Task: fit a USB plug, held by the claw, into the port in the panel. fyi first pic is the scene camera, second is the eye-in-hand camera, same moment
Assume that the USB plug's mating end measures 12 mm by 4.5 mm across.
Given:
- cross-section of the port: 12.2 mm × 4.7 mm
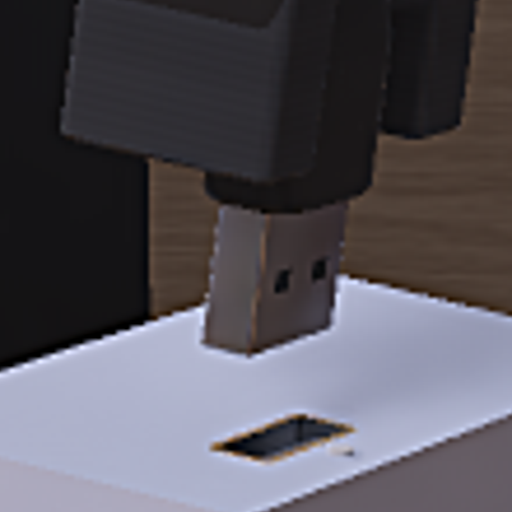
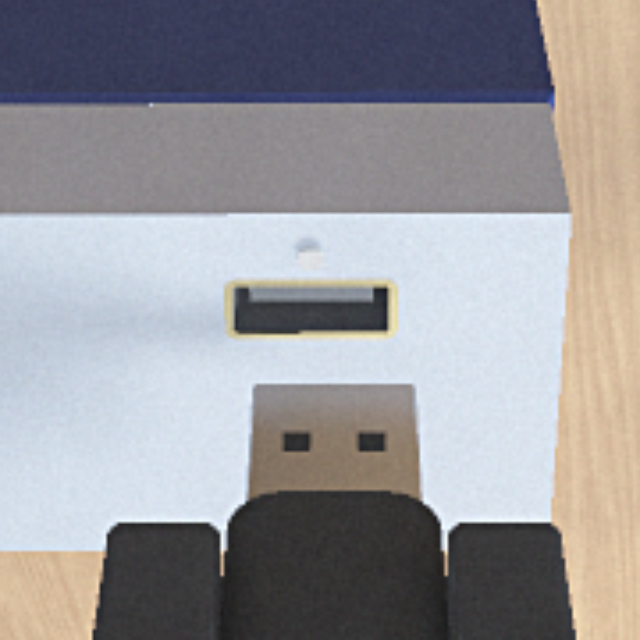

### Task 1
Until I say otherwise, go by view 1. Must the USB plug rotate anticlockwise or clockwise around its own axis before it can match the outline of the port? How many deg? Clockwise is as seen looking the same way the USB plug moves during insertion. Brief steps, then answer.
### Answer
Across its leading end, its midline runs from (242, 332) to (291, 344)
Matched to the port, that would run from (242, 332) to (291, 344)
So it's rolled about 0°
Answer: 0°
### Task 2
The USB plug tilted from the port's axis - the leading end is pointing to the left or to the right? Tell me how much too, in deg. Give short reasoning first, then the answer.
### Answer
Leading end at (266, 338)
10 mm back along its center line: (283, 217)
If it were straight, that would be at (283, 217)
The difference has a component of 0.0 px to the left
At about 13.03 px/mm, that's 0.0 / 13.03 = 0.0 mm
Its back end leans asin(0.0 / 10) = 0° that way
Answer: 0°
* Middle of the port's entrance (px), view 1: (283, 438)
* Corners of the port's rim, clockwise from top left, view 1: (214, 448), (300, 416), (351, 429), (266, 461)
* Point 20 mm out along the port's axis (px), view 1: (317, 197)
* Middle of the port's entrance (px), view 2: (311, 309)
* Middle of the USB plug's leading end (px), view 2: (334, 405)
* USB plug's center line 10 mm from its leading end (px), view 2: (334, 514)
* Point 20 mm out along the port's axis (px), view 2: (307, 516)
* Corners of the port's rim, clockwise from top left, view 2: (232, 285), (389, 285), (389, 332), (233, 333)
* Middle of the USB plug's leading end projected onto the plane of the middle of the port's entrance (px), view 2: (334, 326)
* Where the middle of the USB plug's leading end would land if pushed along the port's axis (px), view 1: (252, 438)
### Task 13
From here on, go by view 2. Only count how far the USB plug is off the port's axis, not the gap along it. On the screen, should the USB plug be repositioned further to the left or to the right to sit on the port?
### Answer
It should be repositioned further to the left.
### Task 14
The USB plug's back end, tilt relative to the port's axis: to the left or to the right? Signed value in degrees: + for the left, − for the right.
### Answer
0
